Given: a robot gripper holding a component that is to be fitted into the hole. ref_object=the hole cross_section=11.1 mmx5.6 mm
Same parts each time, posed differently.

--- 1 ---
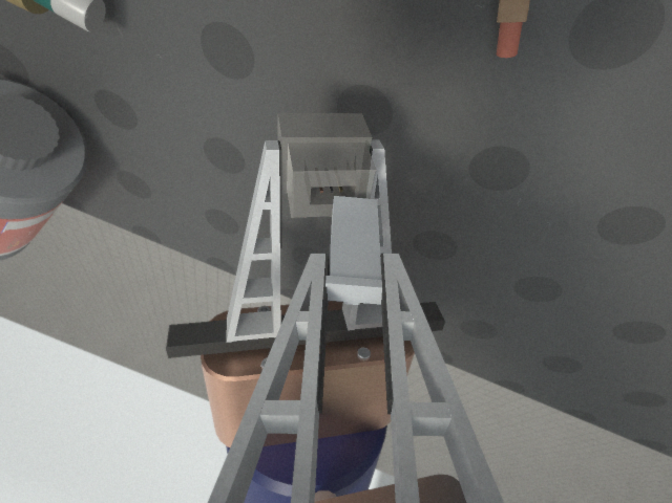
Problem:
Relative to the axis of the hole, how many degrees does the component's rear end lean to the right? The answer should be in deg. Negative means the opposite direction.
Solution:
-11.2
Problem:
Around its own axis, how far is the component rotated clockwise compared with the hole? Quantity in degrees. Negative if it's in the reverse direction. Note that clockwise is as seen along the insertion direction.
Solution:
-0.8
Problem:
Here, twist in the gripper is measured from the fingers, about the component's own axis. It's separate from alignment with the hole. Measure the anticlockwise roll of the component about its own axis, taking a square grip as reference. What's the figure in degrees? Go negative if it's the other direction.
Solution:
-7.1
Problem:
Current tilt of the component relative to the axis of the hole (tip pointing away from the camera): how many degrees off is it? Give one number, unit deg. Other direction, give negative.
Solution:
3.9

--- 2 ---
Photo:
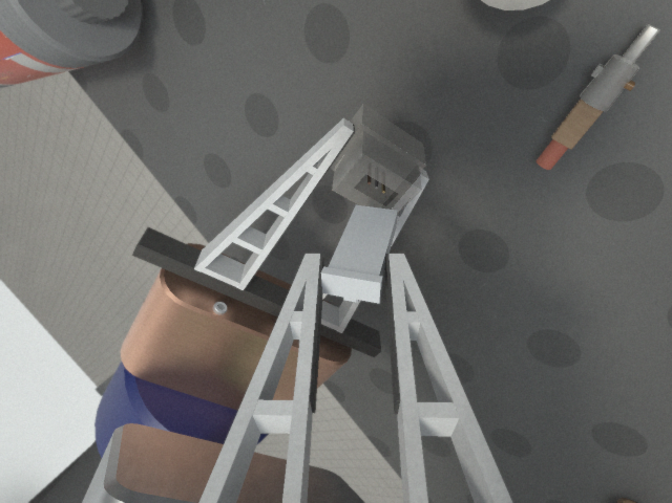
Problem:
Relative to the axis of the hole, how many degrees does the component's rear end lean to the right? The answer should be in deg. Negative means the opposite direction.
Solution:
-10.5
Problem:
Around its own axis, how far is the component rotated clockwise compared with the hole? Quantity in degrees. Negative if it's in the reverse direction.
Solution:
-34.7
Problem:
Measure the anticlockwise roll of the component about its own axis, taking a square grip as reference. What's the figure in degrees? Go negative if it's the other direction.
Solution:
-1.1
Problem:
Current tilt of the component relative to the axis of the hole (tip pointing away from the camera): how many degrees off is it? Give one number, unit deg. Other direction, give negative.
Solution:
7.8
